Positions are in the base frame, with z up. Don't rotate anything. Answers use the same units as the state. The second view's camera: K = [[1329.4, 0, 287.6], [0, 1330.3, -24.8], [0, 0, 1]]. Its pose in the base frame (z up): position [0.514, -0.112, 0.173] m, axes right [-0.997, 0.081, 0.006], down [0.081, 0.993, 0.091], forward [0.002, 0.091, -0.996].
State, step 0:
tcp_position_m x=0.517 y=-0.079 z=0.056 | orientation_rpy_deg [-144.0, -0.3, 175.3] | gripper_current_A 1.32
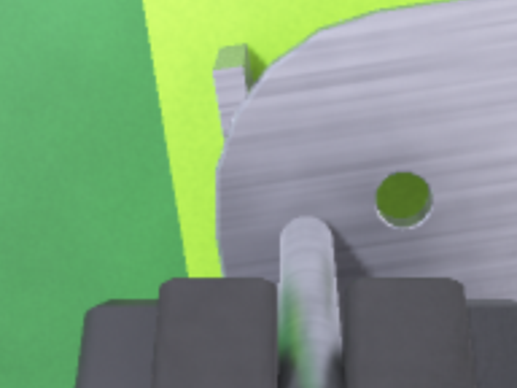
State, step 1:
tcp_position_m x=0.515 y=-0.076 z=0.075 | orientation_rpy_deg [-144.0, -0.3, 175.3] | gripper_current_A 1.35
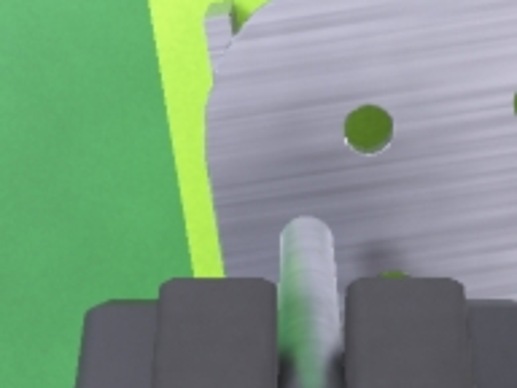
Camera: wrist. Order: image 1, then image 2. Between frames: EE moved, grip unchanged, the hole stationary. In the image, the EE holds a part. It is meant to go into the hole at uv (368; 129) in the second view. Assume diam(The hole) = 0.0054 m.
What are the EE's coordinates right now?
x=0.515 y=-0.076 z=0.075
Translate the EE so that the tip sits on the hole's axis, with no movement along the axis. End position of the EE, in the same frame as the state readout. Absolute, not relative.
x=0.507 y=-0.081 z=0.075
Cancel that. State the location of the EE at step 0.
x=0.517 y=-0.079 z=0.056
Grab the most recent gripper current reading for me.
1.35 A
